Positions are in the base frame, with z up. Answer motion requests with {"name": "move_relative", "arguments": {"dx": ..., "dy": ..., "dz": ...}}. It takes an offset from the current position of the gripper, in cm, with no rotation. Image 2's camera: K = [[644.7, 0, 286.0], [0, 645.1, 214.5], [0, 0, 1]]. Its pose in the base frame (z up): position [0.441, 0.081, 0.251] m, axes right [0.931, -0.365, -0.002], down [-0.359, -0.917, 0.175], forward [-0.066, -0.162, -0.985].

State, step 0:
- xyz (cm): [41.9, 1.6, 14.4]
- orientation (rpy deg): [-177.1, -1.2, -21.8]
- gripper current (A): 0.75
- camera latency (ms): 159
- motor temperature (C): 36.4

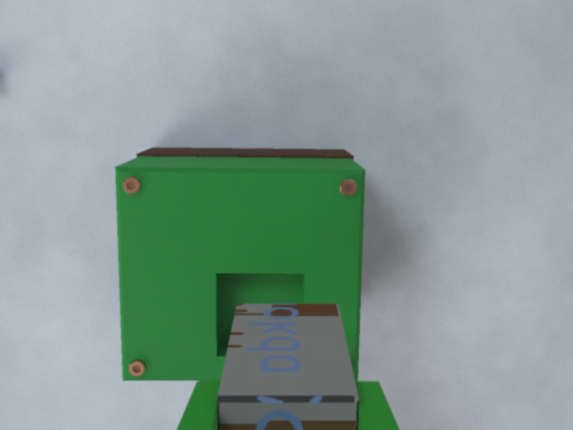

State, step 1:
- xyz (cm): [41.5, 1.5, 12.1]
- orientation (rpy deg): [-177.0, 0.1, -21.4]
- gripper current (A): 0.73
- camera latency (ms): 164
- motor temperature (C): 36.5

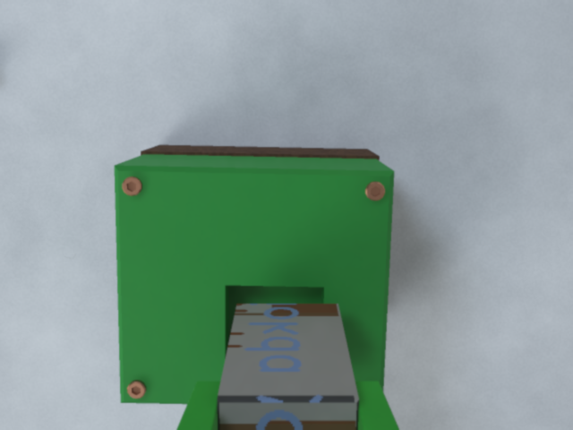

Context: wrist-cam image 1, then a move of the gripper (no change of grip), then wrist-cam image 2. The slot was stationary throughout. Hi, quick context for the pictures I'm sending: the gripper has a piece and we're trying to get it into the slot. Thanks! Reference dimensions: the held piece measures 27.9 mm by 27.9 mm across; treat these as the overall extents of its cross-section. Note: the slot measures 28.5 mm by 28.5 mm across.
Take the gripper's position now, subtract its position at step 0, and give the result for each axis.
[-0.4, -0.1, -2.3]
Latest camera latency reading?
164 ms
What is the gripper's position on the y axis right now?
1.5 cm
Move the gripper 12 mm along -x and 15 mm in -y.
{"name": "move_relative", "arguments": {"dx": -1.2, "dy": -1.5, "dz": 0.0}}
